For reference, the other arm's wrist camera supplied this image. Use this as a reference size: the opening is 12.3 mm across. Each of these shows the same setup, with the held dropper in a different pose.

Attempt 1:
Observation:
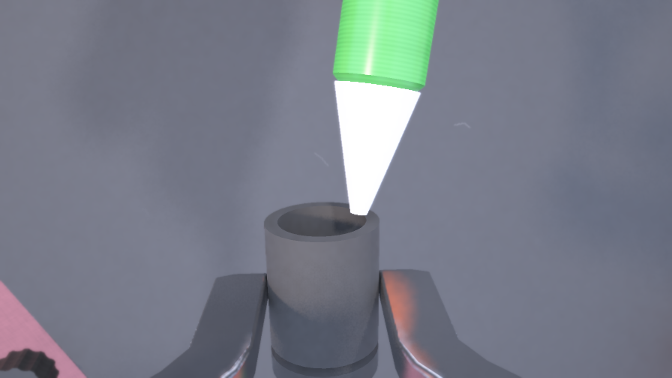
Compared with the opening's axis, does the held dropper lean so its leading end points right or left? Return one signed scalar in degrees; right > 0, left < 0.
-9
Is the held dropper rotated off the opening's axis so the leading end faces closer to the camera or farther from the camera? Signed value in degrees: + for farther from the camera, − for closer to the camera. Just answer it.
-9
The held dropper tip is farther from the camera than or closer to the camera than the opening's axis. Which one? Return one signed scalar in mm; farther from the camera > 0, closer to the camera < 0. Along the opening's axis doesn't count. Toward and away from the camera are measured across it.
0.1
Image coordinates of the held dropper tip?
(358, 213)

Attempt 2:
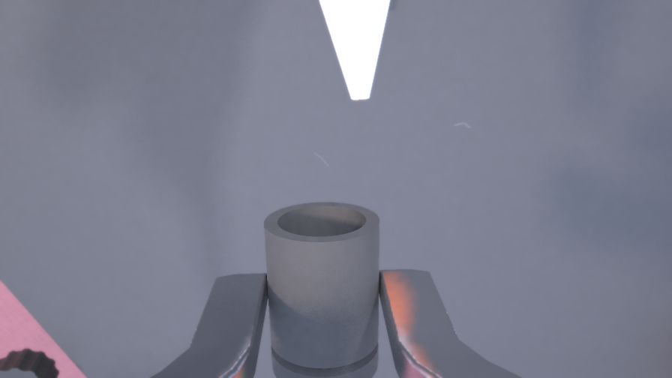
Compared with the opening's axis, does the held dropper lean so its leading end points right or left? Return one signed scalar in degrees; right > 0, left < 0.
3
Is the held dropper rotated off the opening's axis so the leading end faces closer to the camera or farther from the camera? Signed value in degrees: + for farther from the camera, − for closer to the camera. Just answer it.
-2
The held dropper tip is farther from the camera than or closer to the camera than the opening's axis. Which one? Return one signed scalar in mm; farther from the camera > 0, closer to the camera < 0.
1.7
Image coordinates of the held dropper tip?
(360, 98)

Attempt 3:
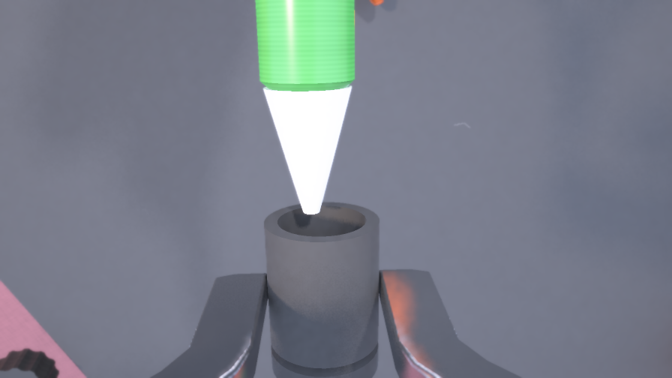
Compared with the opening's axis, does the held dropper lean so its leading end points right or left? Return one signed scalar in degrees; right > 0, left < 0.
0
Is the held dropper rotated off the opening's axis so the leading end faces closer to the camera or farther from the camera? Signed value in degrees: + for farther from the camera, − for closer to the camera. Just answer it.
0
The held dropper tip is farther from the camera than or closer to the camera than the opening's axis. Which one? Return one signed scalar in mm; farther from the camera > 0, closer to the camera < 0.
1.3
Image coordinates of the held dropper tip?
(311, 211)

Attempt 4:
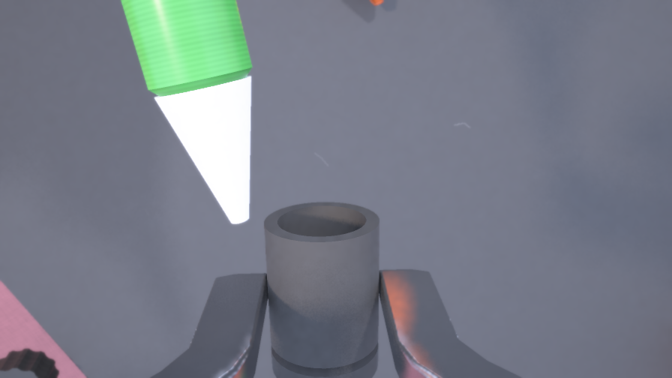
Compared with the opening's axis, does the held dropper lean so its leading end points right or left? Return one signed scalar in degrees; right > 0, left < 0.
11
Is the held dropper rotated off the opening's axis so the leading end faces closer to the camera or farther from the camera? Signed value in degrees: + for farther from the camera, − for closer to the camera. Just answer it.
-1
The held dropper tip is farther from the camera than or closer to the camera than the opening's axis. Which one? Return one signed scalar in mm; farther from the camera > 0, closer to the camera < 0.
-3.7
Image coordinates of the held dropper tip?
(240, 219)

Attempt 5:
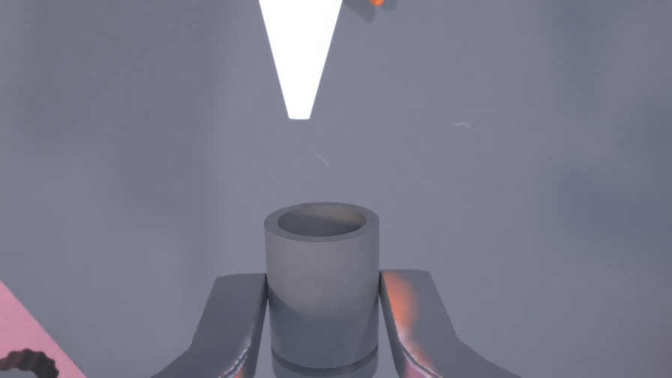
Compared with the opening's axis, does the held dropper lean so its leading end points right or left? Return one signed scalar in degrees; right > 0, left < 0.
-2
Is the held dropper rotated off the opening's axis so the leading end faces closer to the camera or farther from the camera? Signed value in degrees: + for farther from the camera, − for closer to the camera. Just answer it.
-14
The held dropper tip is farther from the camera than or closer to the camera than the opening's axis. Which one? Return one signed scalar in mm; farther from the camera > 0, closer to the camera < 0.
-5.7
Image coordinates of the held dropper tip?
(299, 118)

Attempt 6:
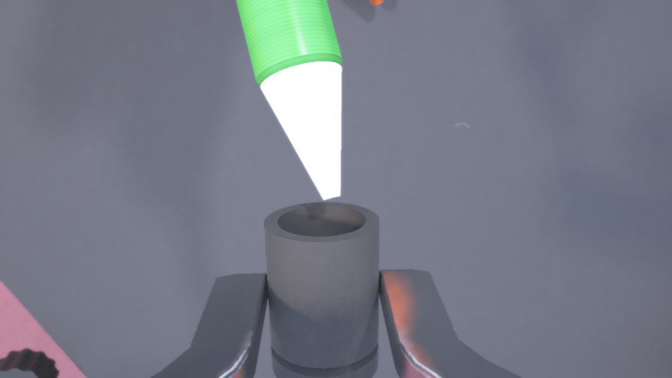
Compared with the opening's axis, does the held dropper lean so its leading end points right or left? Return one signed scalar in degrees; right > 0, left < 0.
13
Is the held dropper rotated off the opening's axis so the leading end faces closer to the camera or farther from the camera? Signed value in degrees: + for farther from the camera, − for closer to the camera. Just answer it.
-22
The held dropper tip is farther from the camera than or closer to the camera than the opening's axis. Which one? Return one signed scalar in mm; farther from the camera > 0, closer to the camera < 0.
-0.2
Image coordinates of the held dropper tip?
(332, 198)

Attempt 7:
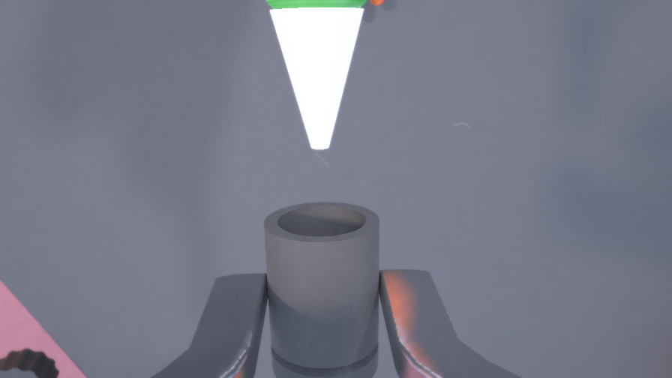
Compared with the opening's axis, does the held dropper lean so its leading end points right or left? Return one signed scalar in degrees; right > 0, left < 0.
0
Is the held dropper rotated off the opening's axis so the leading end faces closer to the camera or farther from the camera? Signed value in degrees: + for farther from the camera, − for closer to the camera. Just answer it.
0
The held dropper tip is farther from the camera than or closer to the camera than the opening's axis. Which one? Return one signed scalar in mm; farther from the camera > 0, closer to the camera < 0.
0.0
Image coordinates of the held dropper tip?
(320, 147)

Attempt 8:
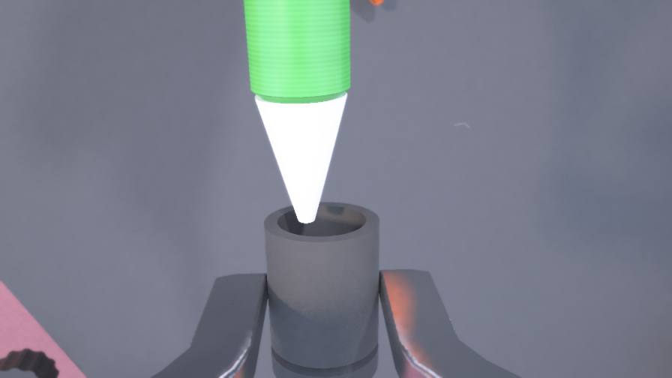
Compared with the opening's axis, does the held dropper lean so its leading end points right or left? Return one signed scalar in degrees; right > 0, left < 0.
0
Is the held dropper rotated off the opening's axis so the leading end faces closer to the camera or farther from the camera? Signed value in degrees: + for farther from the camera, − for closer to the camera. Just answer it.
5
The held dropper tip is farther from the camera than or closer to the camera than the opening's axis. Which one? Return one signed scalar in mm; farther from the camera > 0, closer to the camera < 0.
-0.3
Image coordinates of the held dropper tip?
(306, 219)
